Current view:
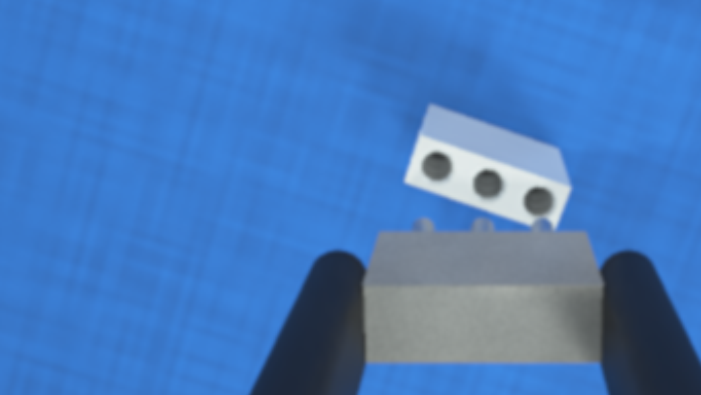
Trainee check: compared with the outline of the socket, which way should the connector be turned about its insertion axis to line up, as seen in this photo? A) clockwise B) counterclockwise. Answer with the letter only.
A
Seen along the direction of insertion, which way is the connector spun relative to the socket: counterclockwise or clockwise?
It's spun counterclockwise.
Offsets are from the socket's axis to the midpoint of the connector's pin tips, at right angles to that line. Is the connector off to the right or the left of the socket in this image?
The left
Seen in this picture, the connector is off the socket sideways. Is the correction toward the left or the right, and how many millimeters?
Toward the right, 1 mm
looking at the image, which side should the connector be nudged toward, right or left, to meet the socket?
right
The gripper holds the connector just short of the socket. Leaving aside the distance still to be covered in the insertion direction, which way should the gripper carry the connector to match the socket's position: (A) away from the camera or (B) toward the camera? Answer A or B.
B
